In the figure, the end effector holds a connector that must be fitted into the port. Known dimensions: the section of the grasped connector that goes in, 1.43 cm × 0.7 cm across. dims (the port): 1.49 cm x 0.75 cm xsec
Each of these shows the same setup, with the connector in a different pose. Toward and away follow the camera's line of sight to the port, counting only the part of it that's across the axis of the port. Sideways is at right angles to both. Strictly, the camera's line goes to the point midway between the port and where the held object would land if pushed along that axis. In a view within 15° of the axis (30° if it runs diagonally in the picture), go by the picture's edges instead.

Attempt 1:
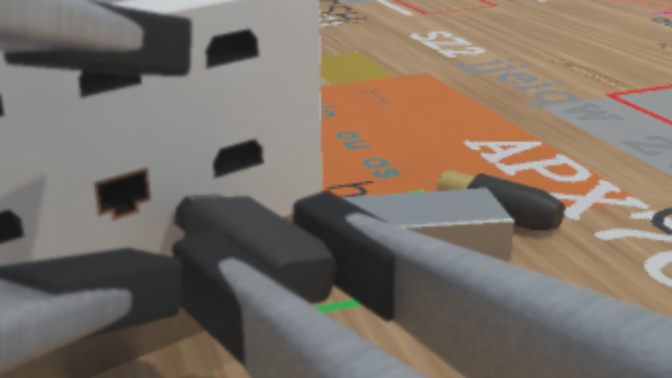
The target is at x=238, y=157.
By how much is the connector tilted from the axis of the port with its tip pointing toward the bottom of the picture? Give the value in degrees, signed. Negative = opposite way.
0.0
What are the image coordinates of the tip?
x=200, y=207
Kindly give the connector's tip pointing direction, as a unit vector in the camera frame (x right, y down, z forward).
[-0.50, -0.26, 0.83]

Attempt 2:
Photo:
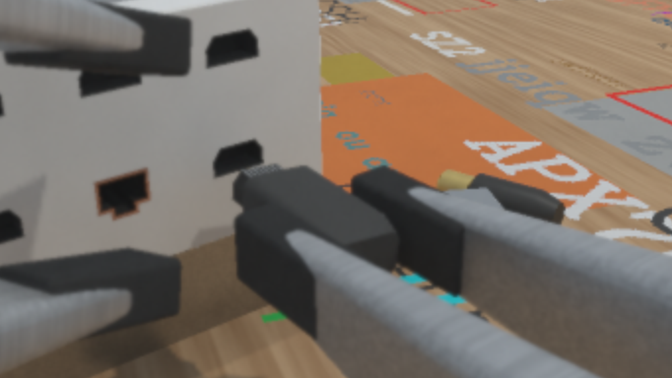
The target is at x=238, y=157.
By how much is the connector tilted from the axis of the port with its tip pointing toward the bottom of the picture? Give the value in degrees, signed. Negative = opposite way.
-3.8
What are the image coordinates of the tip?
x=257, y=180
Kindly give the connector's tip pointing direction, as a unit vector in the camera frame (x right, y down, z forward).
[-0.45, -0.31, 0.84]

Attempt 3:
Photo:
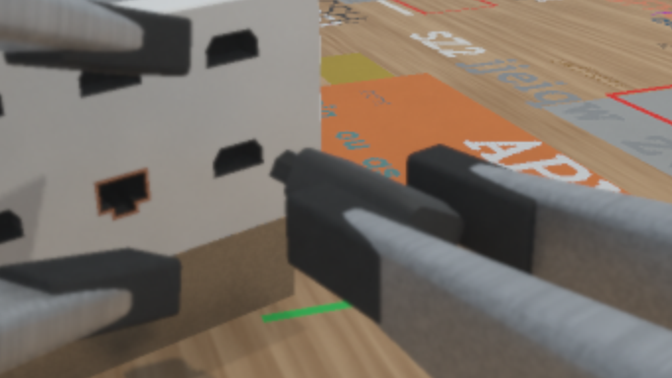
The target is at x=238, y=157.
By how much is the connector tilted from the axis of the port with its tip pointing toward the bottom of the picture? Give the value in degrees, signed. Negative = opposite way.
+0.6
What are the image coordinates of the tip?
x=296, y=168
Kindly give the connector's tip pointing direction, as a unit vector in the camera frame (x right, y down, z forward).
[-0.49, -0.25, 0.83]

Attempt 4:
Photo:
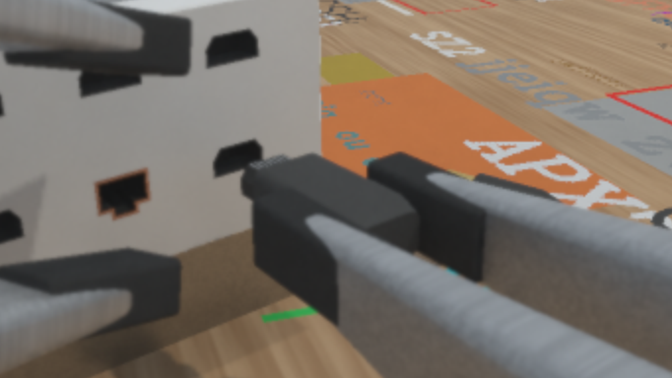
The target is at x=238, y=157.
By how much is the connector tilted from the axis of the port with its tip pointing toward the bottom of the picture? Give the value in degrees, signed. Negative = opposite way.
0.0
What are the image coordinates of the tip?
x=265, y=172
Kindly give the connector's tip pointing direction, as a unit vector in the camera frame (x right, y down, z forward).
[-0.50, -0.26, 0.83]

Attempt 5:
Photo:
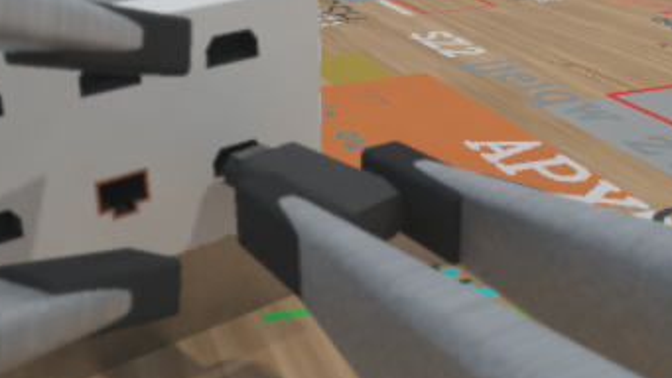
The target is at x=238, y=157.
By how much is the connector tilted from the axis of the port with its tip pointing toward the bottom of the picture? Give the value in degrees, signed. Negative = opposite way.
+3.0
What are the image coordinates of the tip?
x=245, y=161
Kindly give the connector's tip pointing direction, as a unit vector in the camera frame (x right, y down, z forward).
[-0.59, -0.26, 0.76]
